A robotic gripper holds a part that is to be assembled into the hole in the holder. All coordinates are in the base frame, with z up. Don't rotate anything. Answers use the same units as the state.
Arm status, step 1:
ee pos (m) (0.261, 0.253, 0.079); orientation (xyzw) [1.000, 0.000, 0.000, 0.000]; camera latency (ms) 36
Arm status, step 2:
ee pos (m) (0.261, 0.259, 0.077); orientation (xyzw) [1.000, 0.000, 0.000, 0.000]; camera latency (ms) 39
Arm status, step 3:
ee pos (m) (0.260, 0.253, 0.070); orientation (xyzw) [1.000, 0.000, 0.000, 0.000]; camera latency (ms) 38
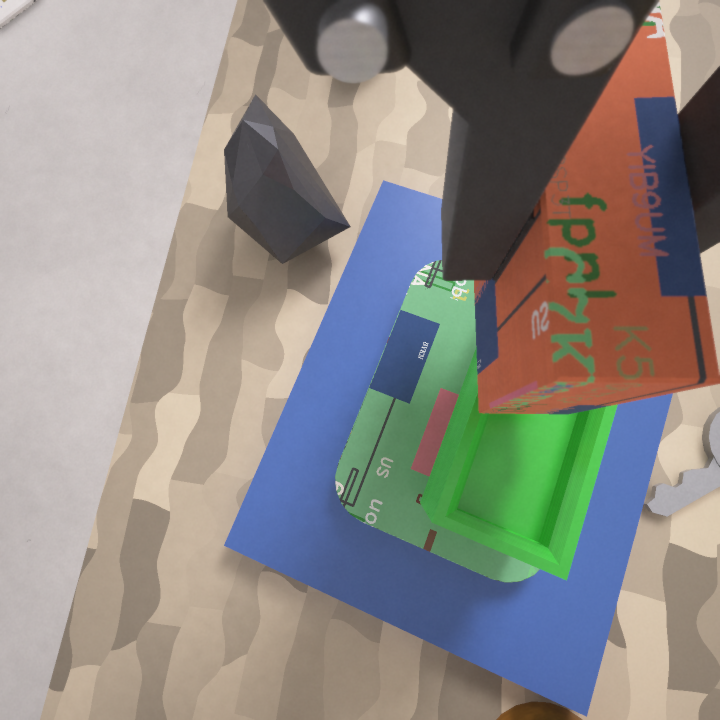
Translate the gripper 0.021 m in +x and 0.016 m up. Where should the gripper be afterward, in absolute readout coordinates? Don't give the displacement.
(0.281, 0.253, 0.086)
